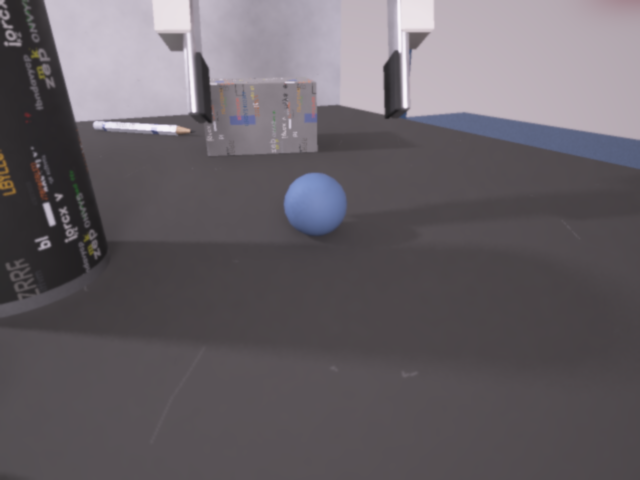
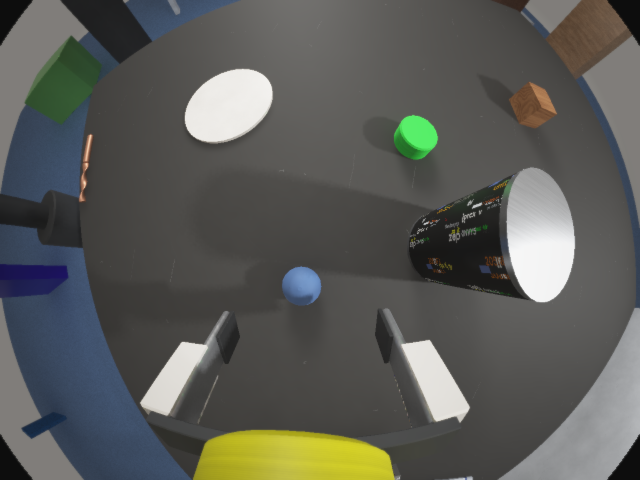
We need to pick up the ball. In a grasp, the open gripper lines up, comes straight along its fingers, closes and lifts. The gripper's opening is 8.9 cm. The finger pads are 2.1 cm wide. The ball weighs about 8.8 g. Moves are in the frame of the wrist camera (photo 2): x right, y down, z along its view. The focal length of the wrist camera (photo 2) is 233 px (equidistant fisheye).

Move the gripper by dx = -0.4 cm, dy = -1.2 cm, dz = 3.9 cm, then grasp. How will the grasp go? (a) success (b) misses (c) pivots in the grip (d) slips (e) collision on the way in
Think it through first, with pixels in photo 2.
Open fingertips: (248, 293) and (360, 291)
Their height above the table: 1.5 cm
Way in: clear.
The fingers overlap it by 1.3 cm from their tips.
Width at the pads: 2.9 cm
Once gripped, the pads press on it about 10° from head-on.
Weight: about 8.8 g
Center of mass: (301, 286)
The pads can hold that.
Answer: a

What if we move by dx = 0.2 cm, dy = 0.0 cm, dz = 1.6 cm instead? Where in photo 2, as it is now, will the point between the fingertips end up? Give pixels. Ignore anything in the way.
(309, 317)

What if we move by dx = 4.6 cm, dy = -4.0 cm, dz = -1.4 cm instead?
(386, 263)

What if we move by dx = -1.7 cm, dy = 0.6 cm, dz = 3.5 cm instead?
(285, 316)

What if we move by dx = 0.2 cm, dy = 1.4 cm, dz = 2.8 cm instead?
(310, 329)

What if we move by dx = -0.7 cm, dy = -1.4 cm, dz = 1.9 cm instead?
(296, 296)

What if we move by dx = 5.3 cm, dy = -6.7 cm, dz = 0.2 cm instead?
(390, 217)

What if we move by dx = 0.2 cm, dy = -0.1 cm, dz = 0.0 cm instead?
(308, 324)
